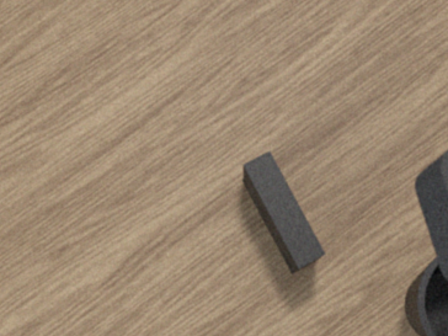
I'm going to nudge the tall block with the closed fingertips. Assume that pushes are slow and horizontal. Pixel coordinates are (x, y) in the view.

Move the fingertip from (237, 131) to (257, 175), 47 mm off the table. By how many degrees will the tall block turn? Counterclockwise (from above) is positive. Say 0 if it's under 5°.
0
